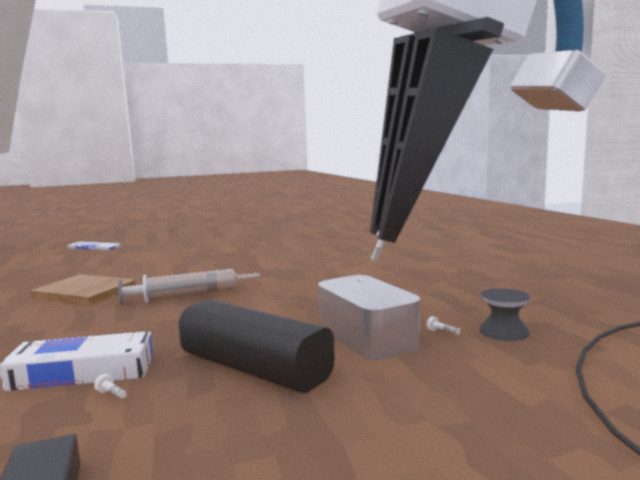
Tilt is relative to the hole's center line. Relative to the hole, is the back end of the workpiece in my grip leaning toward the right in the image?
Yes
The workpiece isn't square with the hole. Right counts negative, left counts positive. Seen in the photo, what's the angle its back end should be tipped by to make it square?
22°
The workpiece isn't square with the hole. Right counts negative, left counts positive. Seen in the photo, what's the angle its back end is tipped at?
-22°
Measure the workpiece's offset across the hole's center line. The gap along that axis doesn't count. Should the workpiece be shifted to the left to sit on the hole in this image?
Yes
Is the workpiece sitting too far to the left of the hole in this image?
No
